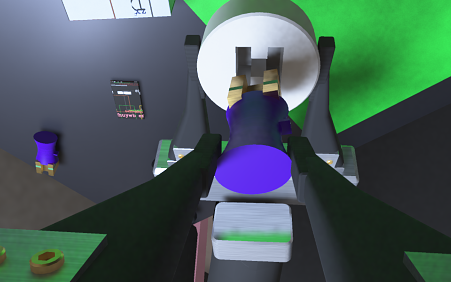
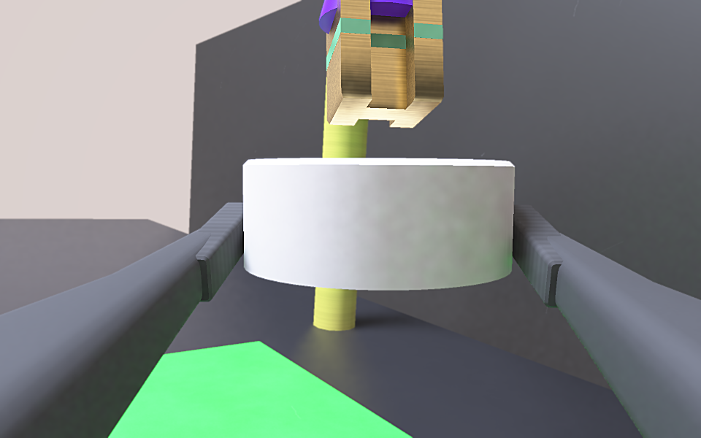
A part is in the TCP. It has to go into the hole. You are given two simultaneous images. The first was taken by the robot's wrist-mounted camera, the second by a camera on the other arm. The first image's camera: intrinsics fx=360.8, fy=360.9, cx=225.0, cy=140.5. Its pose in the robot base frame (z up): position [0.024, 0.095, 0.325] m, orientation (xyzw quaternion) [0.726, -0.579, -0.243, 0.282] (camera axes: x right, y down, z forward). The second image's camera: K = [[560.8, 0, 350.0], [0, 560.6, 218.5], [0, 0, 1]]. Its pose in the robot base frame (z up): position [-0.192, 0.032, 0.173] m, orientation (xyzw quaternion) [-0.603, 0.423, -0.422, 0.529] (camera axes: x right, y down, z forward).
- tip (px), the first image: x=258, y=92
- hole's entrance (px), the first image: x=258, y=67
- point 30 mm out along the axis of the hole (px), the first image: x=257, y=106
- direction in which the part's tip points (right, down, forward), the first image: [0.11, -0.55, 0.83]
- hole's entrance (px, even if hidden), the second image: x=379, y=162
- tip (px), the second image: x=381, y=114
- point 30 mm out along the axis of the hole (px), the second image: x=380, y=28
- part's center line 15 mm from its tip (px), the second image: x=380, y=47
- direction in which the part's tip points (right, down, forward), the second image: [0.01, 1.00, -0.10]
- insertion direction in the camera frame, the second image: [-0.01, 1.00, 0.08]
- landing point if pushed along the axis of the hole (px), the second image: x=381, y=161
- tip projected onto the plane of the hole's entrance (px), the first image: x=258, y=80
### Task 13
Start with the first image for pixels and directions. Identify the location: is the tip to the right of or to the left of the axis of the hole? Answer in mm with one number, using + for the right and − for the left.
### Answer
0.2
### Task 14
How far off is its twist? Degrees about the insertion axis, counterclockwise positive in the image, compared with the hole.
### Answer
+12.8
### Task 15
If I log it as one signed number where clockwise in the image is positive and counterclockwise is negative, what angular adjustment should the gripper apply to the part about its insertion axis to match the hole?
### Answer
12.8°
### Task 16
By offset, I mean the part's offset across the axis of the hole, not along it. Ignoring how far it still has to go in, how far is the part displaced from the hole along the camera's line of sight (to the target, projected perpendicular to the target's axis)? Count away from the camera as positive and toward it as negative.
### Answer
+7.0 mm
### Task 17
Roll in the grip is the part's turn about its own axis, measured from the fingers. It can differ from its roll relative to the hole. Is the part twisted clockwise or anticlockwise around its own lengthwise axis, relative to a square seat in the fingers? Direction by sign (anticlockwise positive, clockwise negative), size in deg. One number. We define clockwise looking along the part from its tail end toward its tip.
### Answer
12.7
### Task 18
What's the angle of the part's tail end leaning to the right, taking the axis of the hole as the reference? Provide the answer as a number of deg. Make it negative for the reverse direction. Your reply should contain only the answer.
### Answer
-1.2
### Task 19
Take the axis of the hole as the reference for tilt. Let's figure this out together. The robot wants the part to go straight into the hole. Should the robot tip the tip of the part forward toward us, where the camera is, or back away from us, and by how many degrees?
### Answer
Forward toward us, 10.1 degrees.
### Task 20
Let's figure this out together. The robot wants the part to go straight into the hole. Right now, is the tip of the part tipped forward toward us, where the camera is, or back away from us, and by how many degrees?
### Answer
Back away from us, 10.1 degrees.
